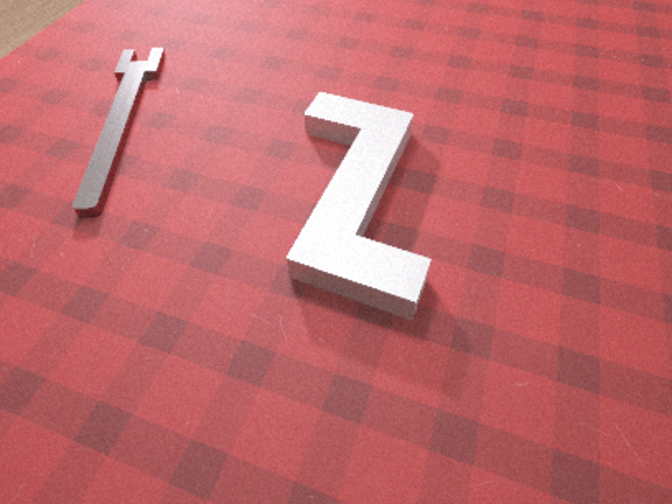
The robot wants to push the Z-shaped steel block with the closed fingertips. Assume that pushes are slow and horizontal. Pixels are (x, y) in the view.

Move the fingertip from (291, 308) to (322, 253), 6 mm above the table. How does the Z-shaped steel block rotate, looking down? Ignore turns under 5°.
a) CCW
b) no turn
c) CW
b

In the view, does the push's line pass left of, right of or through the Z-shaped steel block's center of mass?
Through it

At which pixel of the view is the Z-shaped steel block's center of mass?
(358, 186)

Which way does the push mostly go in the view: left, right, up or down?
up
